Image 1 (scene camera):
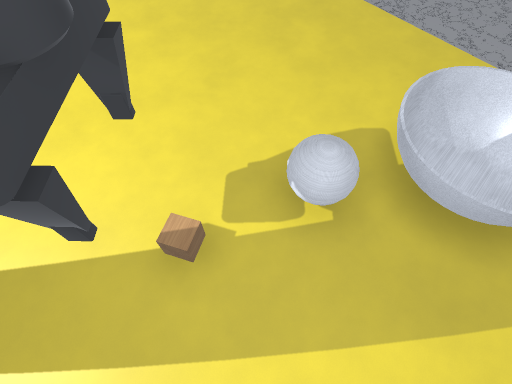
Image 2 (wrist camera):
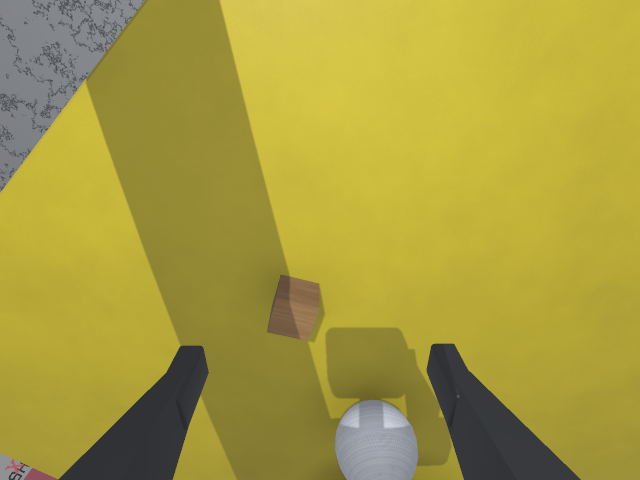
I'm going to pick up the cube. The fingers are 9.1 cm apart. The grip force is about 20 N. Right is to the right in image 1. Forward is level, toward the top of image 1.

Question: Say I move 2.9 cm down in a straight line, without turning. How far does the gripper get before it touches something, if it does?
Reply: All the way
